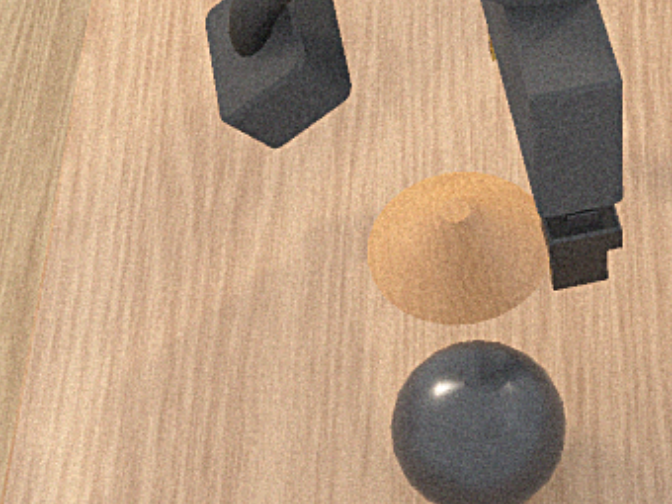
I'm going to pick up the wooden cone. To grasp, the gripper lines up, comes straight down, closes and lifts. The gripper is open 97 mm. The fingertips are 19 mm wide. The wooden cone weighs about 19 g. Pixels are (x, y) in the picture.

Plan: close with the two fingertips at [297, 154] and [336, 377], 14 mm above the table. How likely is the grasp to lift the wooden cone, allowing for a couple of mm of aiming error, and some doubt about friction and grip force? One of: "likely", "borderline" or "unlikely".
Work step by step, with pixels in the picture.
Way in: clear.
Between the pads: nothing. They close 26 mm to the side of it.
Answer: unlikely
